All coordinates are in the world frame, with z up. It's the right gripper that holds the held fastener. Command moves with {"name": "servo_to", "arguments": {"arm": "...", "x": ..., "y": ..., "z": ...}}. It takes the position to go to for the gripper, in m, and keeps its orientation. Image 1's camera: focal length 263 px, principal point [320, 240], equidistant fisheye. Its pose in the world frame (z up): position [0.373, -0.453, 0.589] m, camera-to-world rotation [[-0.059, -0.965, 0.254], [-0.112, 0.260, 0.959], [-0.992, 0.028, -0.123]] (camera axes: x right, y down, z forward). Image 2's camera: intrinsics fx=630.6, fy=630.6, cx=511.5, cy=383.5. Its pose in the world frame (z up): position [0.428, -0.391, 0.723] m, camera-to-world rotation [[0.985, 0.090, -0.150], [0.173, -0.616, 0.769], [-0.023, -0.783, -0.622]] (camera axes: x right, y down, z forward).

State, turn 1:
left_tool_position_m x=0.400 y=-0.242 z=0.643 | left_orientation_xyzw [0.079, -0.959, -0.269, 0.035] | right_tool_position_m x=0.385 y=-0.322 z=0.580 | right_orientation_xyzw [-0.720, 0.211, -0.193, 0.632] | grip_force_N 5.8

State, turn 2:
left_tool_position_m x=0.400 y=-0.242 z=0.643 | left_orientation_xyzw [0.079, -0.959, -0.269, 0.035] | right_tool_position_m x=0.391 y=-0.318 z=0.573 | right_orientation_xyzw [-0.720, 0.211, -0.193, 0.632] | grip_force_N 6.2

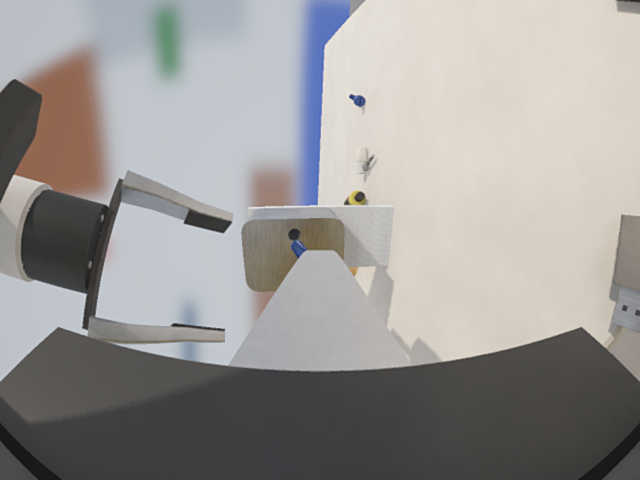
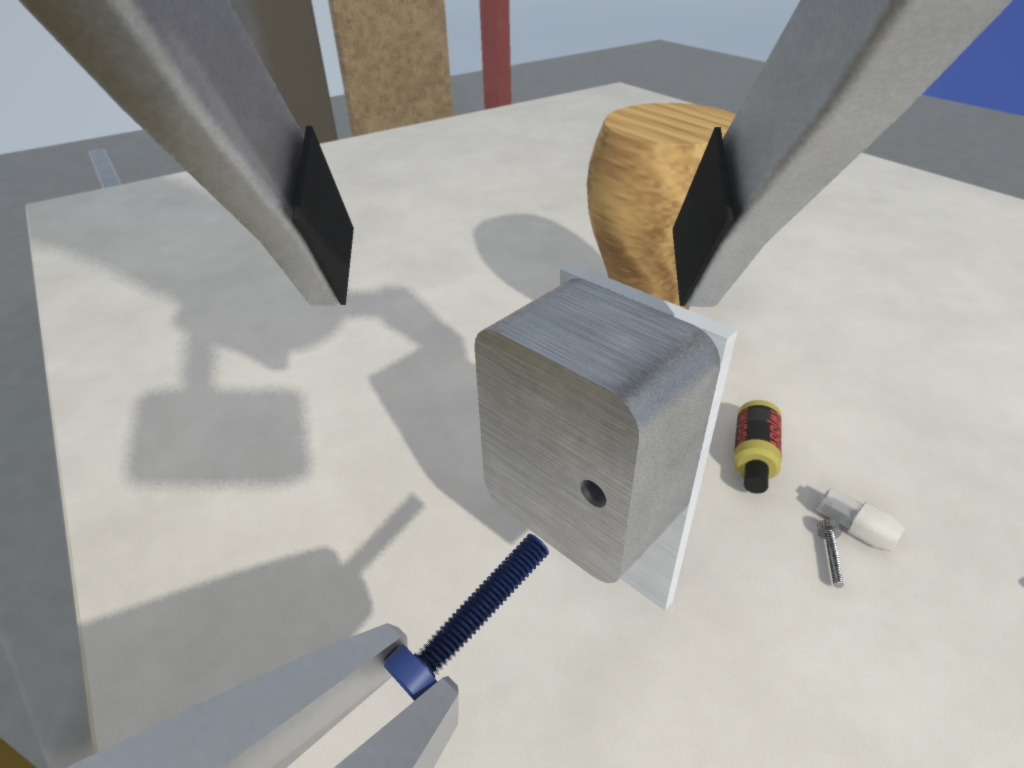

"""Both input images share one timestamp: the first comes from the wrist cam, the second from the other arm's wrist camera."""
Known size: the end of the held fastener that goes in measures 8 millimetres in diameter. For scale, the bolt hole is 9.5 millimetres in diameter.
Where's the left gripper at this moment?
x=0.400 y=-0.242 z=0.643
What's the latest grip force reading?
6.2 N
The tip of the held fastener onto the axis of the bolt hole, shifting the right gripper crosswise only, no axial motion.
{"name": "servo_to", "arguments": {"arm": "right", "x": 0.391, "y": -0.318, "z": 0.574}}
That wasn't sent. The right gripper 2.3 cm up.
{"name": "servo_to", "arguments": {"arm": "right", "x": 0.391, "y": -0.318, "z": 0.596}}
